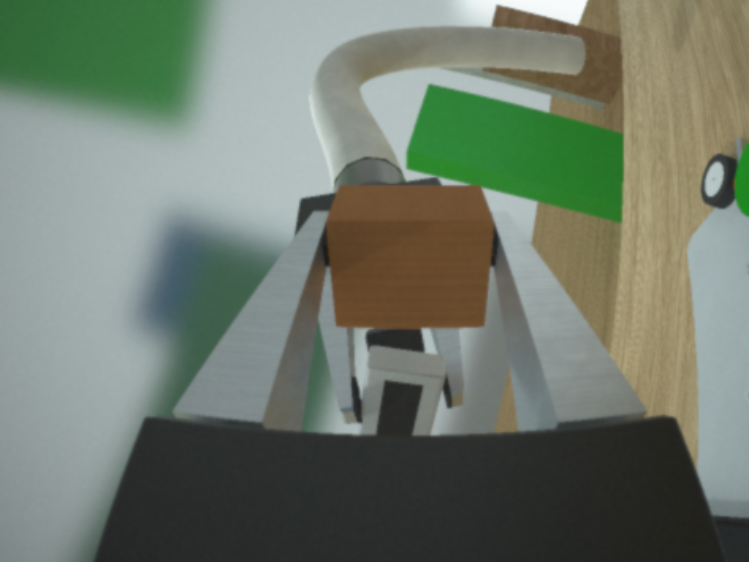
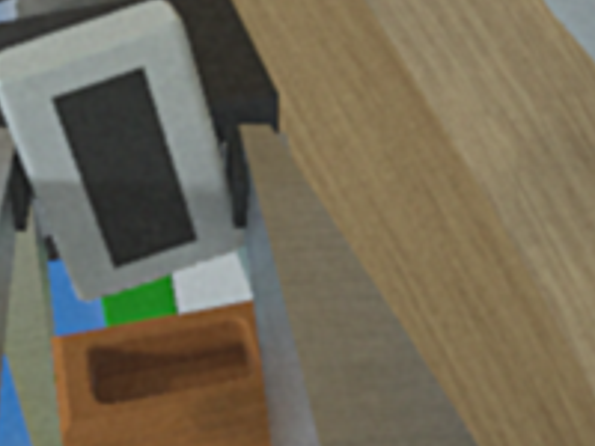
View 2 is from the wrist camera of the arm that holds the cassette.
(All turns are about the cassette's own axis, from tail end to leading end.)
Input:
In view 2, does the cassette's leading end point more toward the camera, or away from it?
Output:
Away
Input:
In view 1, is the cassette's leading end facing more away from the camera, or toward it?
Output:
Toward
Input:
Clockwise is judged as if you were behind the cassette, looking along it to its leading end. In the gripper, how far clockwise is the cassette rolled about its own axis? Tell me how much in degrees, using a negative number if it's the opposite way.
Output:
-9
